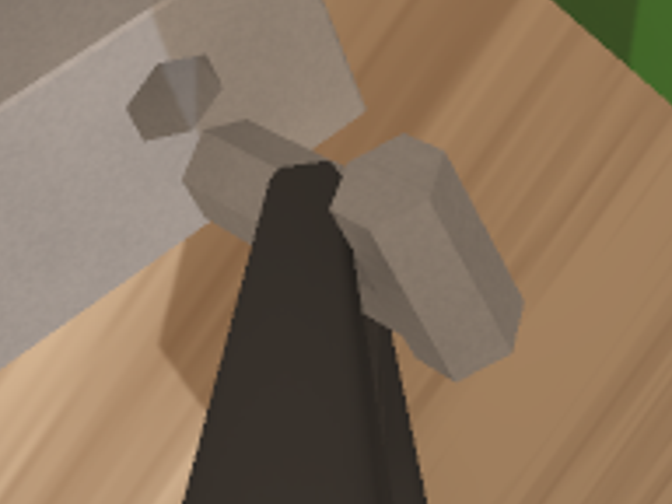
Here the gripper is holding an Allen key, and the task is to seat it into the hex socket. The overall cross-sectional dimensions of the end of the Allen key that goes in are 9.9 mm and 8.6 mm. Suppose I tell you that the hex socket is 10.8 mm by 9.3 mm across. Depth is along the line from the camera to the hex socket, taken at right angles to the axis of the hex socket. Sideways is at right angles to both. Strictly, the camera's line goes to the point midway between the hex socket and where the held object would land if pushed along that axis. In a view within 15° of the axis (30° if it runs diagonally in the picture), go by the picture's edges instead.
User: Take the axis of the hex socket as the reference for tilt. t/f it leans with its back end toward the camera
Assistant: true
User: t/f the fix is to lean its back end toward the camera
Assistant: false
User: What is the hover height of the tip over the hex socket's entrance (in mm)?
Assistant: 7
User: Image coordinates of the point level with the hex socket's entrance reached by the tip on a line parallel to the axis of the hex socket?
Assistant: x=190, y=122
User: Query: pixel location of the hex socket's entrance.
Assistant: x=175, y=97
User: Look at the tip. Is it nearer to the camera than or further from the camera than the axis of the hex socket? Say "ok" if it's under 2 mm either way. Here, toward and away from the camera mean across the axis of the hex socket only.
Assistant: Further
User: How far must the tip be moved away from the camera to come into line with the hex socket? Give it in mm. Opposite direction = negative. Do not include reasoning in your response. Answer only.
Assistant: -4
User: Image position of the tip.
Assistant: x=222, y=166
